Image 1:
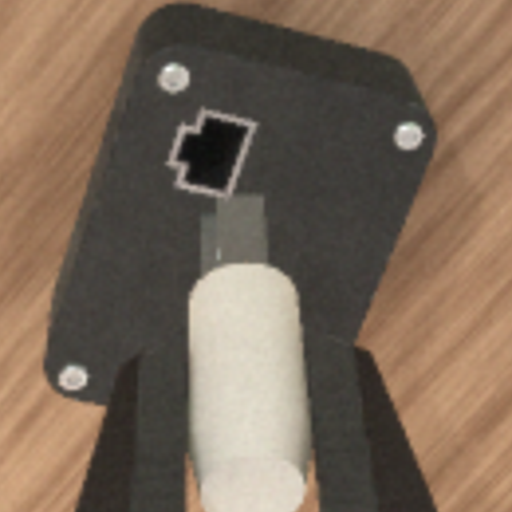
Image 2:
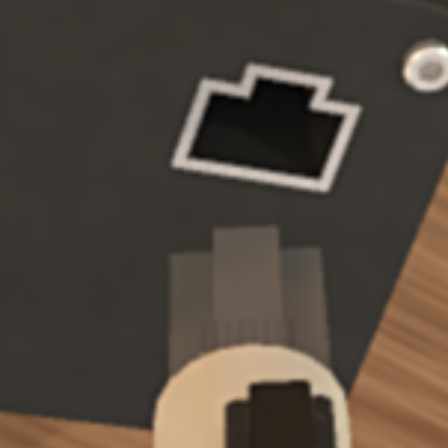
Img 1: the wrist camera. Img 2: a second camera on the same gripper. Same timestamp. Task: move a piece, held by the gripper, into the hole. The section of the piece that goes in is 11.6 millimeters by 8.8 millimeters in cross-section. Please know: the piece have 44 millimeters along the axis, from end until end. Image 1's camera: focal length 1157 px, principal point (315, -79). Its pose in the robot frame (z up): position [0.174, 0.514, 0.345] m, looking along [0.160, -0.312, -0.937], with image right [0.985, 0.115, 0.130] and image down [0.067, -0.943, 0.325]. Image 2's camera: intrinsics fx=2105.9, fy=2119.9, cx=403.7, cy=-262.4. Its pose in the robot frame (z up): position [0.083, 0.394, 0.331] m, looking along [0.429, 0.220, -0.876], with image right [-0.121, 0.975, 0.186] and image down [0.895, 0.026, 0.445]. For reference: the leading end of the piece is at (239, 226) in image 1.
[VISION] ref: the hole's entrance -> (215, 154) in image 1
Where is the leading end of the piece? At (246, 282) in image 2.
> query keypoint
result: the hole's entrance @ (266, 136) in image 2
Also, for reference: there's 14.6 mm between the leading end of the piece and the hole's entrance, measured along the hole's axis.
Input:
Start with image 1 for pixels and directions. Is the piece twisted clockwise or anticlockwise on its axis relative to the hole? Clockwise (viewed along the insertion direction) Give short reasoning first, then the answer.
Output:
Across its tip, its midline runs from (209, 228) to (270, 225)
Matched to the hole, that would run from (210, 220) to (268, 233)
So it's rolled about 18° anticlockwise
So: Anticlockwise
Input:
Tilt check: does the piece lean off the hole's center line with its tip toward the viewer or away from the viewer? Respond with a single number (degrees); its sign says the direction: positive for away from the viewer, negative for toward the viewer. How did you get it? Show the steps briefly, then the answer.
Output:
If it were straight, the piece would be seen about 34° from end-on
It's seen about 39° from end-on
Its tail end leans 39 - 34 = 5° away from the viewer, so its tip points toward the viewer
So: -5
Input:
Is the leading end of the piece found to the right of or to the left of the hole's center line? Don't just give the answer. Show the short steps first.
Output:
Tip at (239, 226), hole at (215, 154)
Gap along the axis ≈ 14.6 mm
Pushed straight in, it lands at (233, 173)
Its miss has a component of 15.6 px to the right
Scale that way ≈ 6.49 px/mm
Offset = 15.6 / 6.49 = 2.4 mm
So: Right
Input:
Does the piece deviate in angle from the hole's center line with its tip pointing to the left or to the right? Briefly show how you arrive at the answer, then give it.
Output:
Tip at (239, 226)
30 mm back along its center line: (247, 390)
If it were straight, that would be at (257, 370)
The difference has a component of 11.4 px to the left
At about 8.39 px/mm, that's 11.4 / 8.39 = 1.4 mm
Its tail end leans asin(1.4 / 30) = 3° that way, so its tip points to the right
So: Right
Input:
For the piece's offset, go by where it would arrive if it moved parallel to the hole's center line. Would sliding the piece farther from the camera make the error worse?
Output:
Yes
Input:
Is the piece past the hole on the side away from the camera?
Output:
Yes
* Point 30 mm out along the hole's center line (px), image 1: (227, 272)
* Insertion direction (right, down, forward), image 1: [-0.13, -0.33, 0.94]
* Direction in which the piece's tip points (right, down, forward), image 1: [-0.09, -0.42, 0.90]
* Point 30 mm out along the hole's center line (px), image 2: (319, 392)
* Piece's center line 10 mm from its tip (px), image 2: (249, 370)
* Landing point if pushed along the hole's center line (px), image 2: (225, 166)
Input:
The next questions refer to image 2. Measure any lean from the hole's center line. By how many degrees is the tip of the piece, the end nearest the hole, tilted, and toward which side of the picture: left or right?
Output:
5° to the right
